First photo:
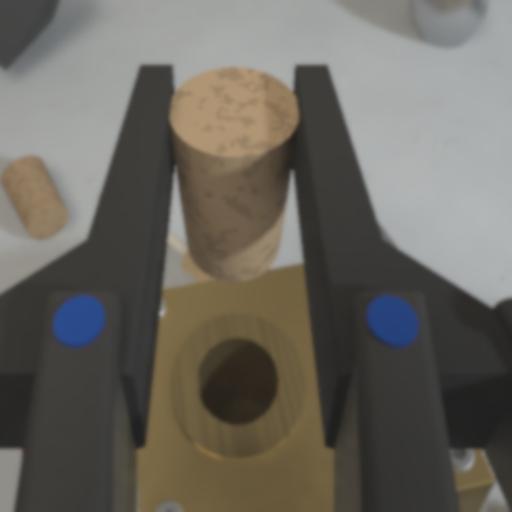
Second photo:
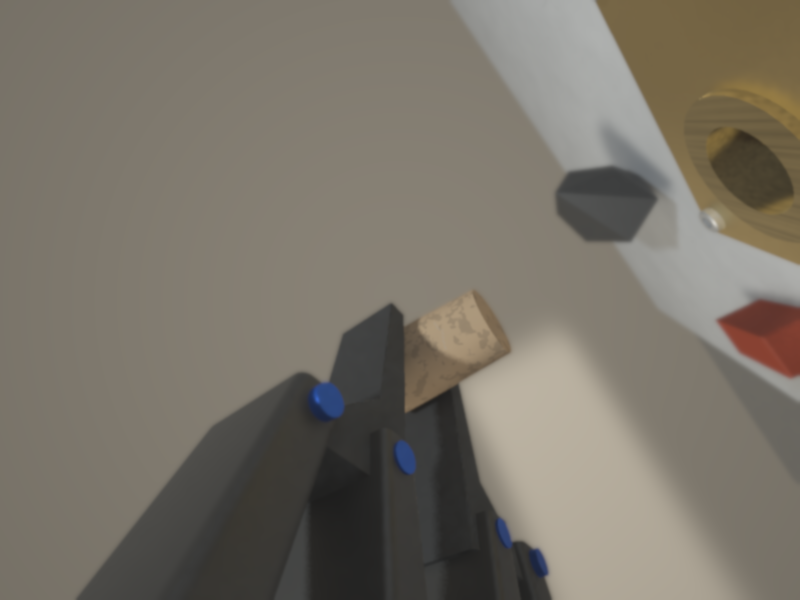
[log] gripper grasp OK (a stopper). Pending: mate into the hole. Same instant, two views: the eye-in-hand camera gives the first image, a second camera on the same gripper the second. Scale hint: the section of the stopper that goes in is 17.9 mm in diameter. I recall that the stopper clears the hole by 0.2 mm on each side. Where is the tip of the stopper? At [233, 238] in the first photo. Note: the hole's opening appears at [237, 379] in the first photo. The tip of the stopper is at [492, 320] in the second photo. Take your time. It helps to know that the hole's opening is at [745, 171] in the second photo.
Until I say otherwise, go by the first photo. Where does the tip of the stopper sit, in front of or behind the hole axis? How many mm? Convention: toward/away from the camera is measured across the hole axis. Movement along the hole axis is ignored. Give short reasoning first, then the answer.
The first photo: tip at [233, 238], hole at [237, 379]
The second photo: tip at [492, 320], hole at [745, 171]
Let g be the gap along the axis, d the offset away from the first photo's camera, and s the offset to the right in the first photo
s ≈ 0.8 mm
In the first photo it looks 20.9 mm out along the axis: 0.42 g + 0.91 d - 0.01 s = 20.9
In the second photo it looks 46.6 mm out along the axis: 0.92 g + 0.32 d - 0.23 s = 46.6
Solving: g = 51.1 mm, d = -0.6 mm
=> 0.6 mm in front

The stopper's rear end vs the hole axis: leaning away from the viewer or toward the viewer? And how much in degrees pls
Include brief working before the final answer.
If it were straight, the stopper would be seen about 36° from end-on
It's seen about 36° from end-on
Its rear end leans 36 - 36 = 0°
=> 0°

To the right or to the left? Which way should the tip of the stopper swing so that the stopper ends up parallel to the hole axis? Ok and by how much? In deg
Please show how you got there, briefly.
Tip at [233, 238]
30 mm back along its center line: [234, 111]
If it were straight, that would be at [226, 110]
The difference has a component of 7.3 px to the right
At about 6.85 px/mm, that's 7.3 / 6.85 = 1.1 mm
Its rear end leans asin(1.1 / 30) = 2° that way, so its tip points to the left
=> 2° right
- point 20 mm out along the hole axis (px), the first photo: [234, 331]
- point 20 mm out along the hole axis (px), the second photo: [631, 239]
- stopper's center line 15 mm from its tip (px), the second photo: [436, 351]
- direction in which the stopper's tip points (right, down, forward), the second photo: [0.79, -0.51, -0.34]
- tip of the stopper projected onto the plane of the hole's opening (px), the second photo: [747, 168]
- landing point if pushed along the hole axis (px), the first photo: [241, 381]
